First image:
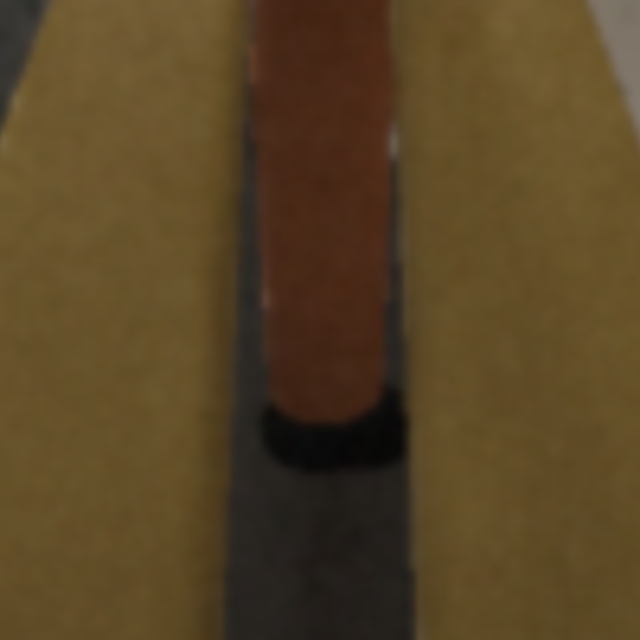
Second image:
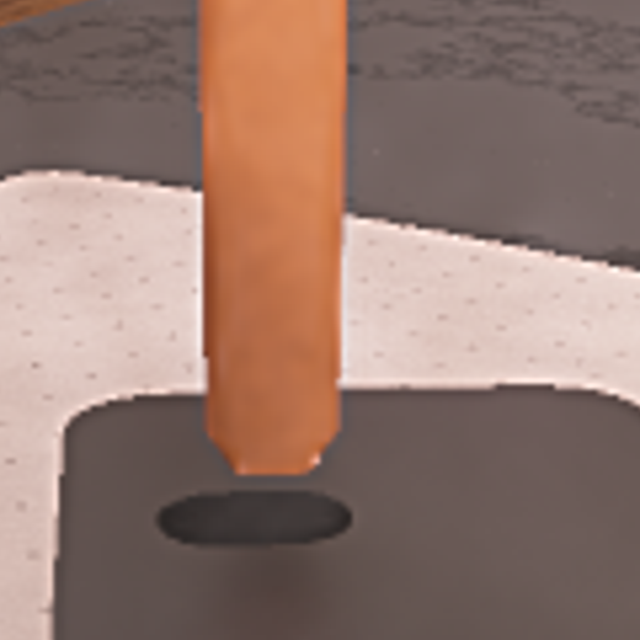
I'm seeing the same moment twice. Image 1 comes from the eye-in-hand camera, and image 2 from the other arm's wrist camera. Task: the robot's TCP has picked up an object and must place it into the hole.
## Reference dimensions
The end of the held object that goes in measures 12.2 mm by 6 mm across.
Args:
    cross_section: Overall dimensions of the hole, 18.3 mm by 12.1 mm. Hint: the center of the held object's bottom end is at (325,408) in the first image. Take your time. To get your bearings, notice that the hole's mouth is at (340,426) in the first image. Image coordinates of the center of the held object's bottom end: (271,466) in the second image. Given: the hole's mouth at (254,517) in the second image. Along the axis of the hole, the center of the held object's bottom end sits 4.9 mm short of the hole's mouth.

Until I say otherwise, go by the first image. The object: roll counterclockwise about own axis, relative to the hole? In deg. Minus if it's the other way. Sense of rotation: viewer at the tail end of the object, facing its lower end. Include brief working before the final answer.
Across its lower end, its midline runs from (292,409) to (358,406)
Matched to the hole, that would run from (292,409) to (358,406)
So it's rolled about 0°
Answer: 0

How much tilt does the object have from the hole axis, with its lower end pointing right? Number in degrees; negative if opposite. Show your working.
Lower end at (325,408)
50 mm back along its center line: (323,108)
If it were straight, that would be at (327,108)
The difference has a component of 4.2 px left
At about 11.51 px/mm, that's 4.2 / 11.51 = 0.4 mm
Its tail end leans asin(0.4 / 50) = 0° that way
Answer: 0

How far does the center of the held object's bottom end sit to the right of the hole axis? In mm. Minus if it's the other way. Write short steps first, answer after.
Lower end at (325,408), hole at (340,426)
Gap along the axis ≈ 4.9 mm
Pushed straight in, it lands at (325,430)
Its miss has a component of 14.7 px left
Scale that way ≈ 8.9 px/mm
Offset = 14.7 / 8.9 = 1.7 mm
Answer: -1.7

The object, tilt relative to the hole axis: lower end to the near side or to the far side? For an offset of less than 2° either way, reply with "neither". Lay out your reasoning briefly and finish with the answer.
If it were straight, the object would be seen about 32° from end-on
It's seen about 32° from end-on
Its tail end leans 32 - 32 = 0°
Answer: neither
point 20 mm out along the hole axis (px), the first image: (342,328)
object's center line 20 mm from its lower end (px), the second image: (272,260)
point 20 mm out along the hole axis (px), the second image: (252,314)
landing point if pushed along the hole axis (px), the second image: (272,514)

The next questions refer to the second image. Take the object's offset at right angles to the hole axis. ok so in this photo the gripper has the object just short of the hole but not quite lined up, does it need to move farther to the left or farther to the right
farther to the left
